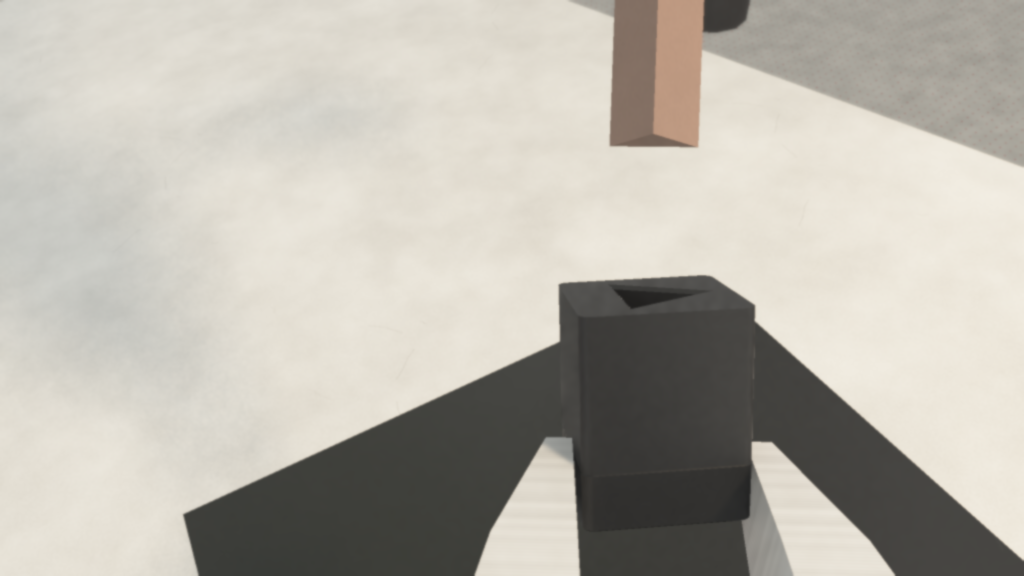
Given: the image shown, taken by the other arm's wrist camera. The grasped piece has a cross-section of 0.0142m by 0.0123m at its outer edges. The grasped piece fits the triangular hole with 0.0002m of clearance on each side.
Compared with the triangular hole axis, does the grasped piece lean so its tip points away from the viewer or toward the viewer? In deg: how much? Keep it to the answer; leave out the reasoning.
Toward, 13.0 degrees
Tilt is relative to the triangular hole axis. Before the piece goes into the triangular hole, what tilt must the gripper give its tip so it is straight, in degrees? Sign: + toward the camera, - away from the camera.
-13.0°
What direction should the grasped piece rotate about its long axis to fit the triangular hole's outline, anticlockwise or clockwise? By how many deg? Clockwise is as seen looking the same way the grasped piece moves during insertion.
Clockwise, 15.8 degrees
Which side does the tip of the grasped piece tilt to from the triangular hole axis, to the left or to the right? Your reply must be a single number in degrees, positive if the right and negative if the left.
-2.1
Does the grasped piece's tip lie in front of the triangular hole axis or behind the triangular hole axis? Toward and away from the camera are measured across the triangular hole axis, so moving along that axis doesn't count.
Behind
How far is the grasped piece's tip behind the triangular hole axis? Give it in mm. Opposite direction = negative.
+8.7
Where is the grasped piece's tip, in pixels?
(653, 142)
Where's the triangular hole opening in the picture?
(650, 294)
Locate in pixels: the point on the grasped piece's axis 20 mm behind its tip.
(658, 14)
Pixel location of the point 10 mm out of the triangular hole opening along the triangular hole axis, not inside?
(650, 229)
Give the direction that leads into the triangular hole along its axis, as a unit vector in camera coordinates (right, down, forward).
[0.04, 0.97, 0.22]
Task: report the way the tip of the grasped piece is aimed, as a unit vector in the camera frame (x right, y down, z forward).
[-0.04, 1.00, 0.00]
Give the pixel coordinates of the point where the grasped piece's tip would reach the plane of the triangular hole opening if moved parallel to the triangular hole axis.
(653, 281)
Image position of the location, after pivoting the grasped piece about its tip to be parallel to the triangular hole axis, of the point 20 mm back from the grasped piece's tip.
(653, 9)
